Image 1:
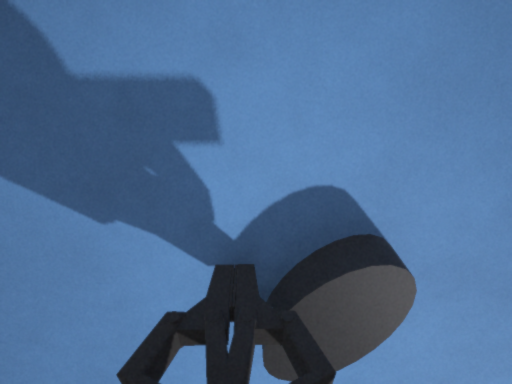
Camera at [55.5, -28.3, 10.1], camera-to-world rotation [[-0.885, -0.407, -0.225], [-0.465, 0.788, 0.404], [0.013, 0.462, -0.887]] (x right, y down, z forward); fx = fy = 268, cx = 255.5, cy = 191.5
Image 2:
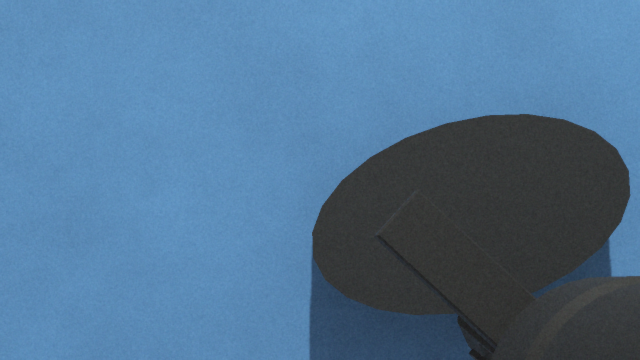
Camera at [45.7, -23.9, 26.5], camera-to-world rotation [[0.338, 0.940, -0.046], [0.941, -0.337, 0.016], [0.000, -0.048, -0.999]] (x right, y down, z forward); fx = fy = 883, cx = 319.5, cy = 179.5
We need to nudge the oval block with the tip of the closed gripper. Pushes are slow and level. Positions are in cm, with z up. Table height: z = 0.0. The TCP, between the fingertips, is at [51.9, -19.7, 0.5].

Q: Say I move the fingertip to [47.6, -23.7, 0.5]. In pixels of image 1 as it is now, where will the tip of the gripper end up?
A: [360, 246]

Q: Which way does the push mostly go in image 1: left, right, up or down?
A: right

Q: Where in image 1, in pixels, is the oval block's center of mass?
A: [327, 312]

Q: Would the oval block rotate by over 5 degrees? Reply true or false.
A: true

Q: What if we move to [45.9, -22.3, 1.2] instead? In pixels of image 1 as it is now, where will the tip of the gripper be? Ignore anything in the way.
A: [374, 290]

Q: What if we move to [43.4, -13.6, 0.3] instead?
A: [313, 377]
